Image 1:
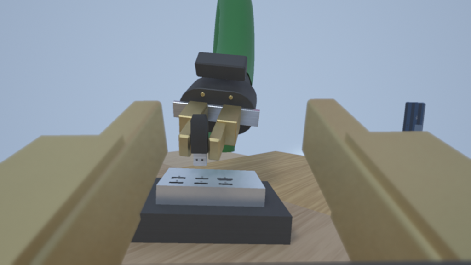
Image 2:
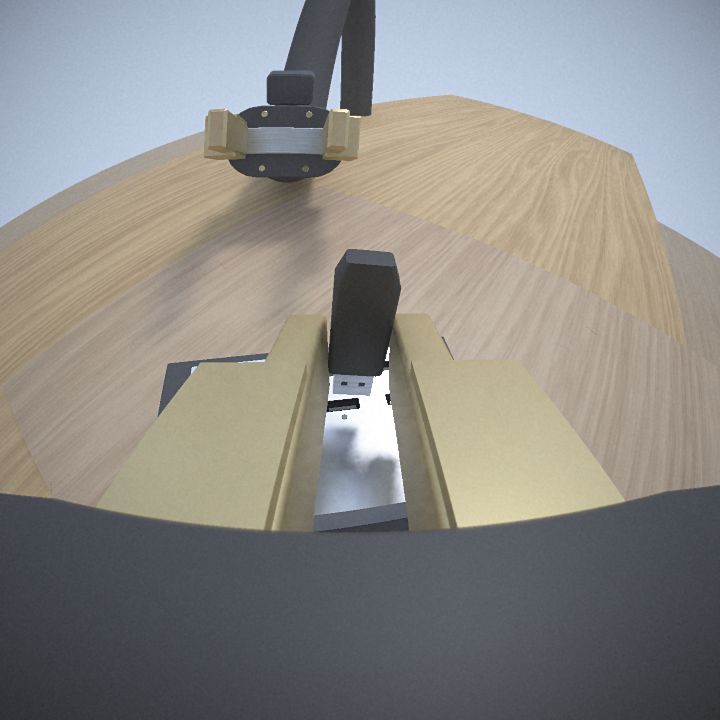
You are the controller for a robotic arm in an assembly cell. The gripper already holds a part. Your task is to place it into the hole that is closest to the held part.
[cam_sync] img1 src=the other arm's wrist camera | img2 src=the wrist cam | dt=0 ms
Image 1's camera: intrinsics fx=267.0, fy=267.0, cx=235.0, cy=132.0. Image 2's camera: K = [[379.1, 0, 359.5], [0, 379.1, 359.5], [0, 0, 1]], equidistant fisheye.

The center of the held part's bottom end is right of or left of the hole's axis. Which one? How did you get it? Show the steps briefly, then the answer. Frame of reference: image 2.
Bottom at (351, 389), hole at (342, 404)
Gap along the axis ≈ 12.0 mm
Pushed straight in, it lands at (350, 411)
Its miss has a component of 8.3 px right
Scale that way ≈ 2.89 px/mm
Offset = 8.3 / 2.89 = 2.9 mm
Answer: right

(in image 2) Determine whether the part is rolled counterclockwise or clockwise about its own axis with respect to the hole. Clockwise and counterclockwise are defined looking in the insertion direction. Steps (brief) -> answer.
Across its bottom, its midline runs from (332, 388) to (369, 390)
Matched to the hole, that would run from (332, 391) to (369, 388)
So it's rolled about 9° clockwise
Answer: clockwise

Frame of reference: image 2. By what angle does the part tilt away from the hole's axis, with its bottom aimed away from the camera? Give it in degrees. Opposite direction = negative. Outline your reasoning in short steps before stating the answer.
Bottom at (351, 389)
30 mm back along its center line: (361, 318)
If it were straight, that would be at (354, 318)
The difference has a component of 0.6 px farther from the camera
At about 2.51 px/mm, that's 0.6 / 2.51 = 0.2 mm
Its tail end leans asin(0.2 / 30) = 0° that way
Answer: 0

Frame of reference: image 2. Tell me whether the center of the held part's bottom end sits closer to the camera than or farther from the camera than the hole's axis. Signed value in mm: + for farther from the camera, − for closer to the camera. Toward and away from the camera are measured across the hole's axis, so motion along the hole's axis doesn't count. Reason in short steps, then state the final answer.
Image 2: bottom at (351, 389), hole at (342, 404)
Image 1: bottom at (200, 165), hole at (201, 178)
Let g be the gap along the axis, d the offset away from image 2's camera, and s the offset to the right in image 2
s ≈ 2.9 mm
In image 2 it looks 4.9 mm out along the axis: 0.58 g + 0.81 d - 0.02 s = 4.9
In image 1 it looks 12.4 mm out along the axis: 0.96 g - 0.26 d + 0.06 s = 12.4
Solving: g = 12.1 mm, d = -2.5 mm
Answer: -2.5
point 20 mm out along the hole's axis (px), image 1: (202, 157)
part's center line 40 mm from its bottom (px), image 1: (199, 123)
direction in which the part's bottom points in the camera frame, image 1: [0.00, 1.00, 0.10]
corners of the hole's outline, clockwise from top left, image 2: (323, 401), (358, 397), (360, 408), (325, 412)
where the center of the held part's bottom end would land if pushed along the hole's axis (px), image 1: (199, 177)
